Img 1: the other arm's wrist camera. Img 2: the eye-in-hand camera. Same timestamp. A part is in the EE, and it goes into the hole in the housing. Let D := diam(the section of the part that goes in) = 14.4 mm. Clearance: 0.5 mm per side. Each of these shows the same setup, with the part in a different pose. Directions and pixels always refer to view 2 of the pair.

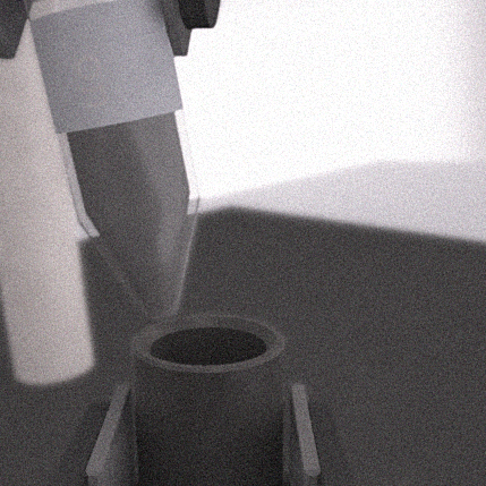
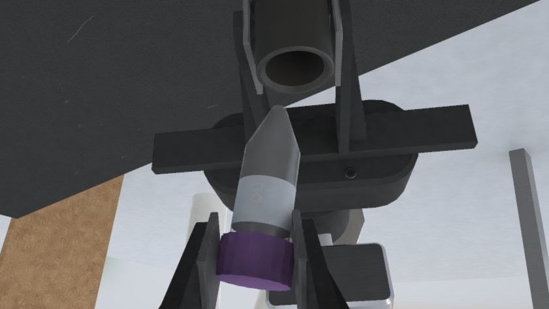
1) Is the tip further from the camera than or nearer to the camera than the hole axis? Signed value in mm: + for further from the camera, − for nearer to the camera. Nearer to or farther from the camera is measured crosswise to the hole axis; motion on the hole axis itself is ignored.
7

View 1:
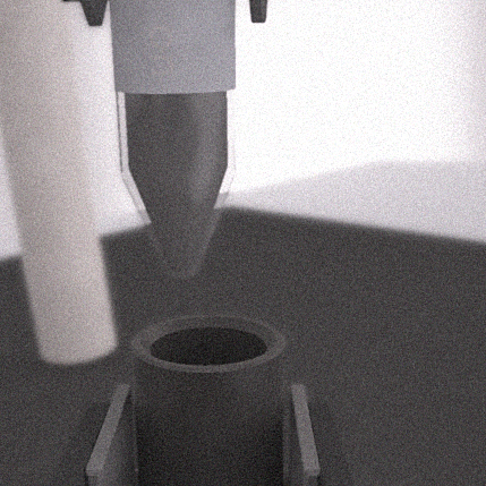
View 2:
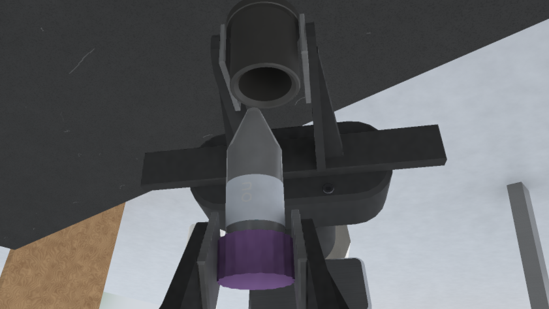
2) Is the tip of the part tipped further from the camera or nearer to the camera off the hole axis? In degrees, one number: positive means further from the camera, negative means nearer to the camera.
-1
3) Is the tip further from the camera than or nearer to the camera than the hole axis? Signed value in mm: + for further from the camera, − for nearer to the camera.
-1

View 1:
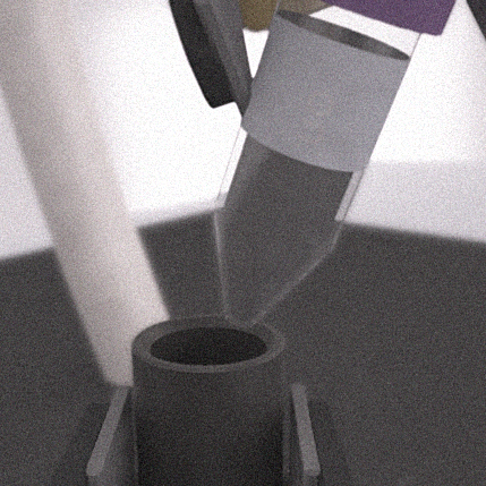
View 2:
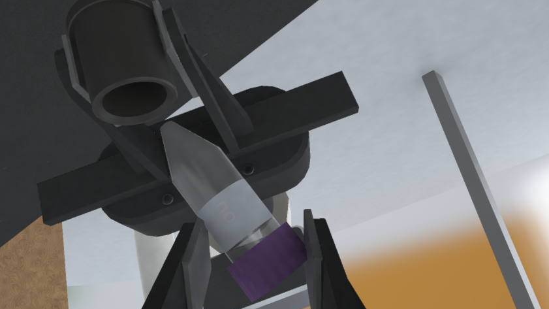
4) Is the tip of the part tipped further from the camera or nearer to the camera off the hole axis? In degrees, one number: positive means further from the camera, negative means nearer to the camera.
-6
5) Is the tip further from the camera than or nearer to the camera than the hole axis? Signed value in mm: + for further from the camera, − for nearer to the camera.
5

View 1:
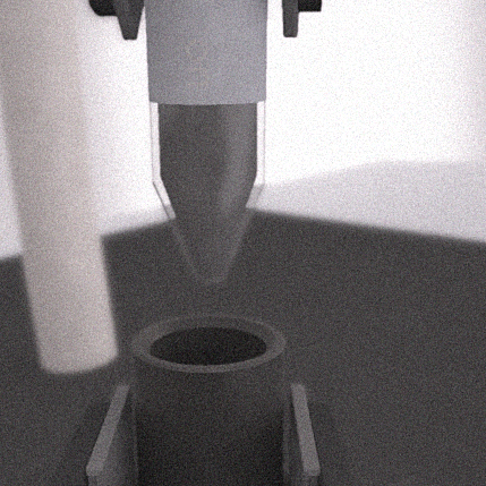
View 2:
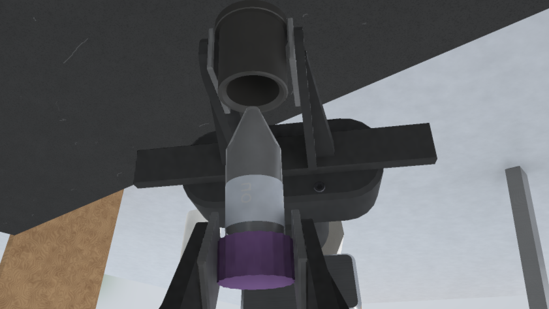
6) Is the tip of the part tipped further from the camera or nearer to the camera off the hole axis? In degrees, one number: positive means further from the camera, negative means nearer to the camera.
0
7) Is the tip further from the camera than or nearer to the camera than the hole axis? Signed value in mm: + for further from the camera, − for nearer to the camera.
-3

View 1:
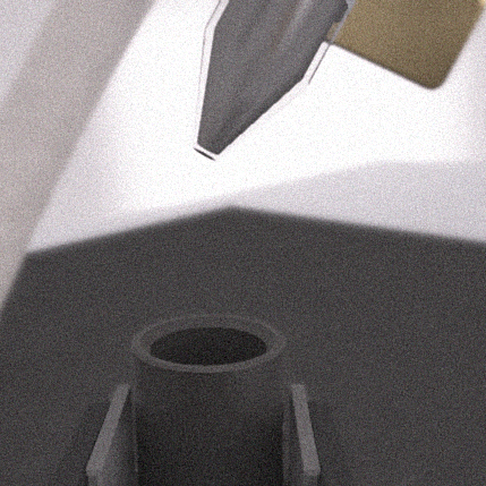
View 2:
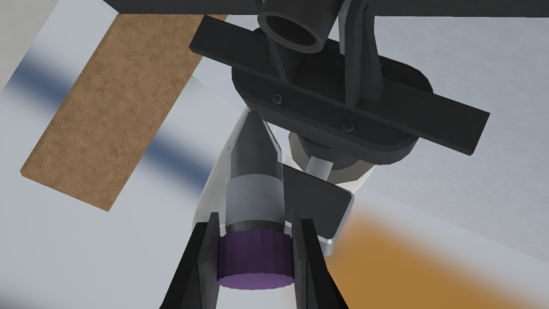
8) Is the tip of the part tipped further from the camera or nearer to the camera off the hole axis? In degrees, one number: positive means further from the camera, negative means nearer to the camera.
27
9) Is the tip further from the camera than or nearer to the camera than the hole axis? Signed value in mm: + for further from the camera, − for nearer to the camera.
0
